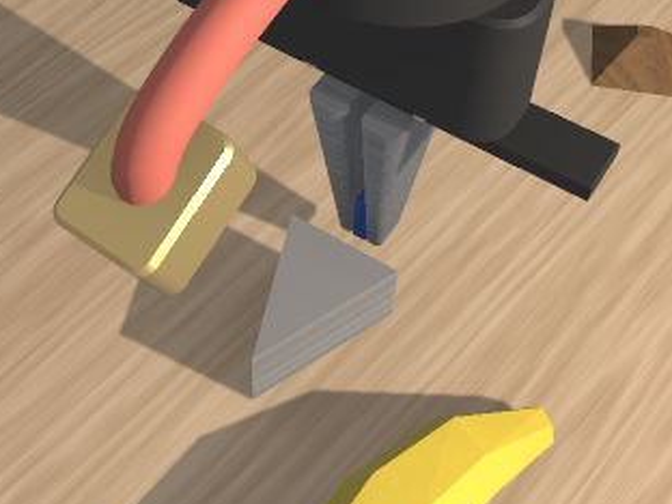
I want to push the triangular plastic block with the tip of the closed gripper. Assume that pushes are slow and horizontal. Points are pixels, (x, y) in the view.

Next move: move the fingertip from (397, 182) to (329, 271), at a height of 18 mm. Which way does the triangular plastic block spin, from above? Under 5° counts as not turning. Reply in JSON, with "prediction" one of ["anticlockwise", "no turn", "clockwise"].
{"prediction": "no turn"}
